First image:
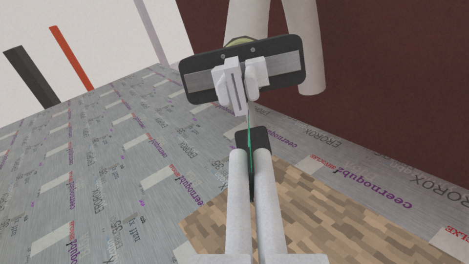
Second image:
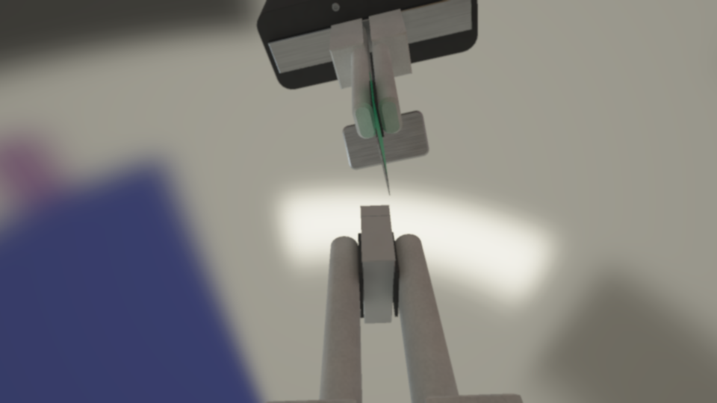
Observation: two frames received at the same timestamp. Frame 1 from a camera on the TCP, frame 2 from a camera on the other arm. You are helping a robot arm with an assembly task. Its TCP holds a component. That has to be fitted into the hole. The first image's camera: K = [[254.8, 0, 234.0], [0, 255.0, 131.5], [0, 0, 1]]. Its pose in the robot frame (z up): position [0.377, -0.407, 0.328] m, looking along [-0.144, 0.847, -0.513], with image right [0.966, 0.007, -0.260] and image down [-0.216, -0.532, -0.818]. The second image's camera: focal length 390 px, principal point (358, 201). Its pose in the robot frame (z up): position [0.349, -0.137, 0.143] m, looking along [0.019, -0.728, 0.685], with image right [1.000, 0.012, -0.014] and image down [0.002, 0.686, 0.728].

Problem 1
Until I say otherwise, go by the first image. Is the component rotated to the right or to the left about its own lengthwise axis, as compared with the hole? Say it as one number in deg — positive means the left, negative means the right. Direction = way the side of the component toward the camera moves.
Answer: -11

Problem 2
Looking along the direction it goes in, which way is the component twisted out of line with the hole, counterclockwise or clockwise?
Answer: It's twisted 11° clockwise out of line.

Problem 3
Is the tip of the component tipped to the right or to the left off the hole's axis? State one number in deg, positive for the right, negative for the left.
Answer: 0

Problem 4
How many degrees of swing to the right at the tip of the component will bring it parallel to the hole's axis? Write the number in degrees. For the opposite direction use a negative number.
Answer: 0

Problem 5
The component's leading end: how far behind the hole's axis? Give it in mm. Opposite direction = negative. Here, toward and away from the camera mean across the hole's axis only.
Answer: +11.9

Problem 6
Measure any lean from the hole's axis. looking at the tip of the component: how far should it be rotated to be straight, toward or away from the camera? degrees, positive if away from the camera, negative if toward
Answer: +2°

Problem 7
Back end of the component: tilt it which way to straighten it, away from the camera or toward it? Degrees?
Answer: Toward the camera, 2°

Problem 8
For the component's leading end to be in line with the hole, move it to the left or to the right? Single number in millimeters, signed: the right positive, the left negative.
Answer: -7.3

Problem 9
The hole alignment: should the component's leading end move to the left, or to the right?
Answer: left
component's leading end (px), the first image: (248, 125)
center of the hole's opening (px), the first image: (236, 93)
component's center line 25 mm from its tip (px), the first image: (249, 148)
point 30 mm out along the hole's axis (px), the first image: (236, 113)
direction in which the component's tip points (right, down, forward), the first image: [0.02, -0.58, 0.81]
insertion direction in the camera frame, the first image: [0.01, -0.55, 0.84]
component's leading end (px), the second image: (384, 171)
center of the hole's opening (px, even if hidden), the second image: (374, 240)
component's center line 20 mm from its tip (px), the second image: (380, 140)
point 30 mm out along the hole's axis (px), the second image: (371, 187)
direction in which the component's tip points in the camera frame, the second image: [0.04, 0.73, -0.69]
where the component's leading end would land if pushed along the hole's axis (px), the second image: (388, 217)
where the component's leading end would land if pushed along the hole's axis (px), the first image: (246, 107)

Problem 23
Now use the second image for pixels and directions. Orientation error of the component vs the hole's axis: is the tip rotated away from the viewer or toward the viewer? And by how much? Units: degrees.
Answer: 2° away
